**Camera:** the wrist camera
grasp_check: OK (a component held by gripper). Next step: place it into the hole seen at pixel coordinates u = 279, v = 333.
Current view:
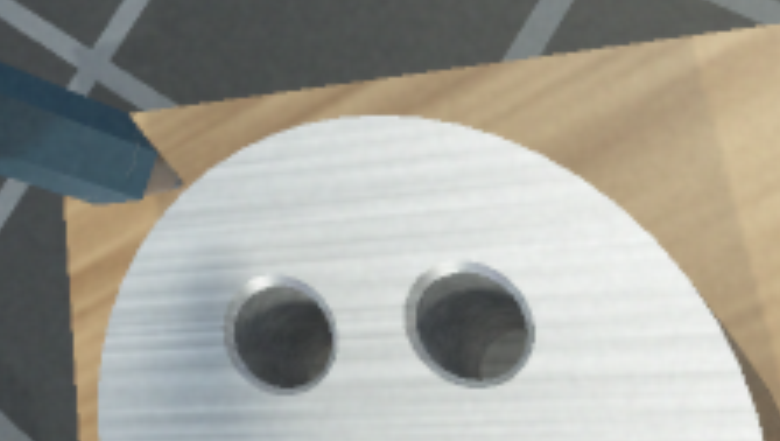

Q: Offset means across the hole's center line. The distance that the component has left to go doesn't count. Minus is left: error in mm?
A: -3.4 mm
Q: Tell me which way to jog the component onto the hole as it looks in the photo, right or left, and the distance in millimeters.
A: Right, 3.4 millimeters
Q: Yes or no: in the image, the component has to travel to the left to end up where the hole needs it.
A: No
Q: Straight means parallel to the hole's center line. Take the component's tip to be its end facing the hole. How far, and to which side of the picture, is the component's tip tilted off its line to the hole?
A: 4° to the right
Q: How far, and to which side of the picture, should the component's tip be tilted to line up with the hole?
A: 4° to the left
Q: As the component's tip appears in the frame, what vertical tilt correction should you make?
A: Tip tilted down
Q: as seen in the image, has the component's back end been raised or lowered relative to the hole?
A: it's been lowered.
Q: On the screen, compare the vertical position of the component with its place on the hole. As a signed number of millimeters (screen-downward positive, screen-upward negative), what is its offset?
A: -13.1 mm
